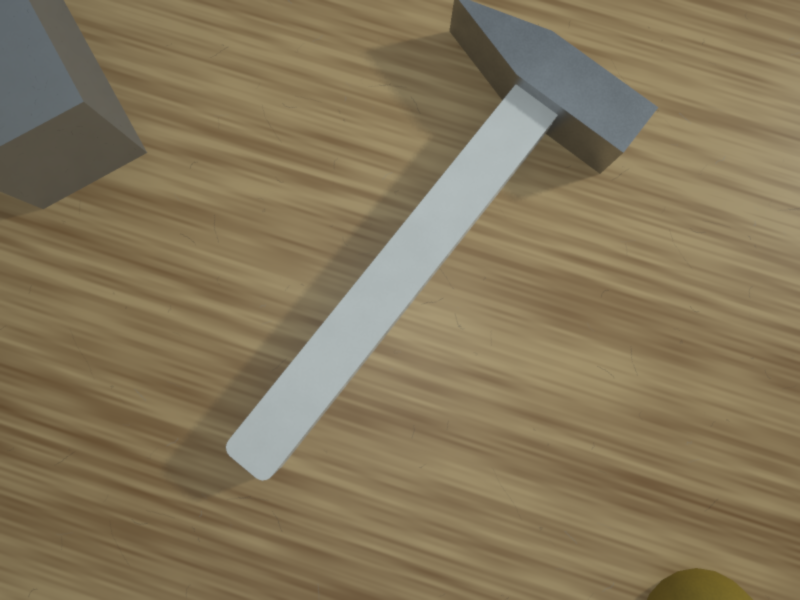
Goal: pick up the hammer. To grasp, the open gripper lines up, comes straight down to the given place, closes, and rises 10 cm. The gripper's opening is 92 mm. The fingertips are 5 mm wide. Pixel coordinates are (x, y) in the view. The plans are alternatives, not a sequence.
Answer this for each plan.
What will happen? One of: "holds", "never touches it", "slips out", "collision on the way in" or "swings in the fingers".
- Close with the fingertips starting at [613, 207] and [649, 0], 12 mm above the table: slips out
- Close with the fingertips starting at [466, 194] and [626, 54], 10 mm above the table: collision on the way in
